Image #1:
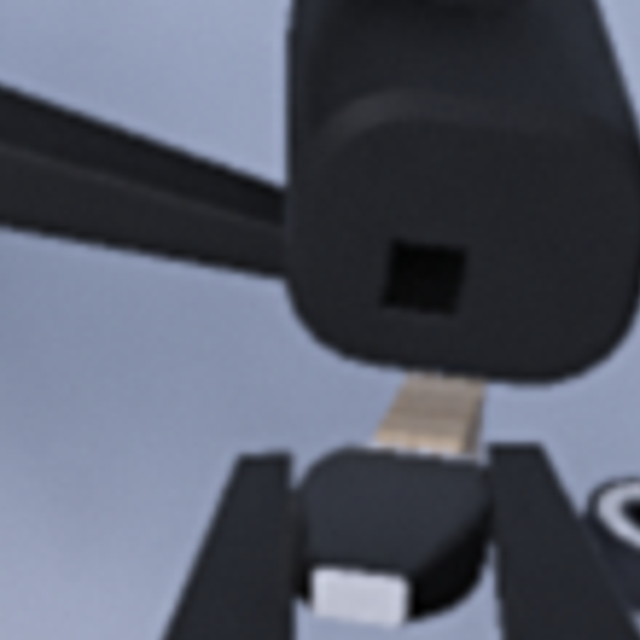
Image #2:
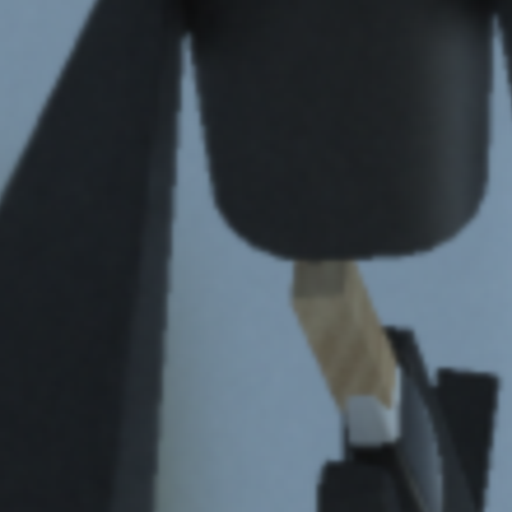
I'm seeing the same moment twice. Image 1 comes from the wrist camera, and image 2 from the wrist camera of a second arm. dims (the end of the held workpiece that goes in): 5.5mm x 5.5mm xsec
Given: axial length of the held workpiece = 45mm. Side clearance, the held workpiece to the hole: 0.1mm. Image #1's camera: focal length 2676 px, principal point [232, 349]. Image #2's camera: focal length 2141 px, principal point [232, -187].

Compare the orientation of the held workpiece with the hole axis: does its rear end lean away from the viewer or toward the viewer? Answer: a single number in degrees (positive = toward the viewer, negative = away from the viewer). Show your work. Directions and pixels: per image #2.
Tip at [319, 273]
30 mm back along its center line: [396, 453]
If it were straight, that would be at [330, 407]
The difference has a component of 55.2 px toward the viewer
At about 9.14 px/mm, that's 55.2 / 9.14 = 6.0 mm
Its rear end leans asin(6.0 / 30) = 12° that way, so its tip points away from the viewer
Final answer: +12
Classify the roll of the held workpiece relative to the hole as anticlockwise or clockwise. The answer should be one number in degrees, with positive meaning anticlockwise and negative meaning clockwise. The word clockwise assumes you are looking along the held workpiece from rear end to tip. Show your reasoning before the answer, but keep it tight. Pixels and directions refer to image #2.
Across its tip, its midline runs from [291, 276] to [347, 270]
Matched to the hole, that would run from [291, 278] to [347, 268]
So it's rolled about 5° anticlockwise
Final answer: +5
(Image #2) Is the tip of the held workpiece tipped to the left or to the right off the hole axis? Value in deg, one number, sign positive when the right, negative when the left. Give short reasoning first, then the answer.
Tip at [319, 273]
30 mm back along its center line: [396, 453]
If it were straight, that would be at [330, 407]
The difference has a component of 61.0 px to the right
At about 9.58 px/mm, that's 61.0 / 9.58 = 6.4 mm
Its rear end leans asin(6.4 / 30) = 12° that way, so its tip points to the left
Final answer: -12
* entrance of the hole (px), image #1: [424, 281]
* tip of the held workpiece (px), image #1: [444, 414]
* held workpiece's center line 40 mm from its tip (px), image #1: [370, 572]
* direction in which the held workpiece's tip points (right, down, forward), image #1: [0.18, -0.20, 0.96]
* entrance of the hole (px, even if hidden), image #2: [312, 156]
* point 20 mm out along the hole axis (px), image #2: [320, 266]
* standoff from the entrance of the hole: 22.3 mm
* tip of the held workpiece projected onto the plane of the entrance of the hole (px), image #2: [309, 152]
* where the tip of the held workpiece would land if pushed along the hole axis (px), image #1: [429, 284]
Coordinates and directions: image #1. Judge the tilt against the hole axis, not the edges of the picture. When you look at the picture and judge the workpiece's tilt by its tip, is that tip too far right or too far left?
The tip is too far right.
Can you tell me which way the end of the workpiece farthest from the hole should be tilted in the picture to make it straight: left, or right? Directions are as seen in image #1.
Right
